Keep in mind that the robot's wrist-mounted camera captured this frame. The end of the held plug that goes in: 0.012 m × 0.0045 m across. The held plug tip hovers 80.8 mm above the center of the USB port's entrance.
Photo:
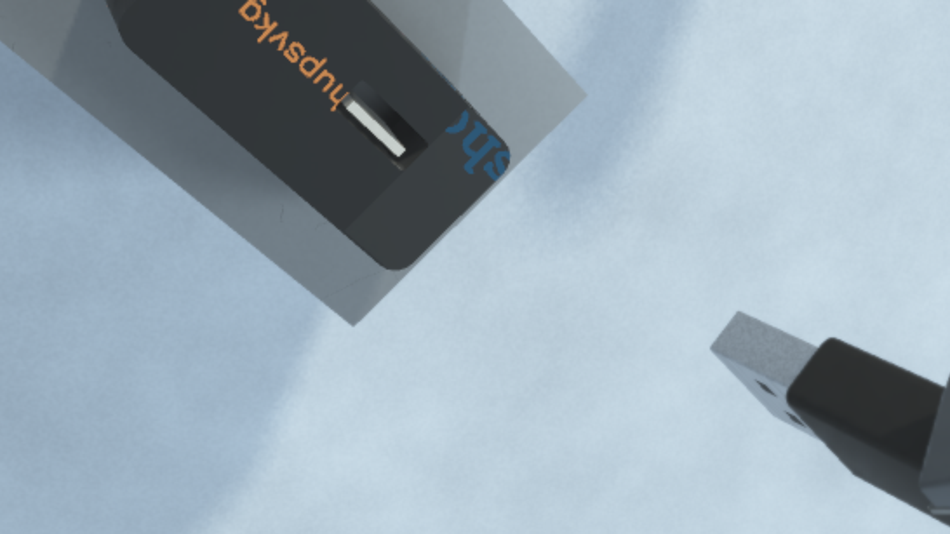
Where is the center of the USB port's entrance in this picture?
(383, 126)
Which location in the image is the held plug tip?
(755, 364)
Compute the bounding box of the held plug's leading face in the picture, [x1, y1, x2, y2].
[707, 308, 801, 417]
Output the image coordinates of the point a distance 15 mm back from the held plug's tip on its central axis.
(864, 418)
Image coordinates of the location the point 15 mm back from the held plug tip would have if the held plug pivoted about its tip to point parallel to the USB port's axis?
(832, 444)
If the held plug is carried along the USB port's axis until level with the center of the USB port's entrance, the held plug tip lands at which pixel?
(488, 85)
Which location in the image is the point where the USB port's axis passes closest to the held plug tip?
(611, 430)
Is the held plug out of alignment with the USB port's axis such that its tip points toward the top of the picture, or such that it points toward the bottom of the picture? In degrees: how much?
Down, 6 deg
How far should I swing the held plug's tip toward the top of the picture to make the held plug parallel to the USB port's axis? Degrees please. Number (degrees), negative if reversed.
6
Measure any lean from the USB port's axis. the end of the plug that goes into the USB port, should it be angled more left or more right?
right
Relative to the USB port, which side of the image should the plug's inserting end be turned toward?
Right
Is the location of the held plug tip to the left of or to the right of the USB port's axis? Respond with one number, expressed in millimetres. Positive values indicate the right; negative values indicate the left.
14.5
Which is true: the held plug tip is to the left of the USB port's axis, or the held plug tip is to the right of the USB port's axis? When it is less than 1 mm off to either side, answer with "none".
Right
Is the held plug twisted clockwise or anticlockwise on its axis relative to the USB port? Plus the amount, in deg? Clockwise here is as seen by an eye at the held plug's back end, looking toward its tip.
0 deg
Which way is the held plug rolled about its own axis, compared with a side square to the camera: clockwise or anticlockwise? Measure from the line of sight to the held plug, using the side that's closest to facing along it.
Clockwise
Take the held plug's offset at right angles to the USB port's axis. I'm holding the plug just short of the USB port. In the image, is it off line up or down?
up
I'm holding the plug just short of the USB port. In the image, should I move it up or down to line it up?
down
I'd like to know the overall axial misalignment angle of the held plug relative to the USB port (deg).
14 deg
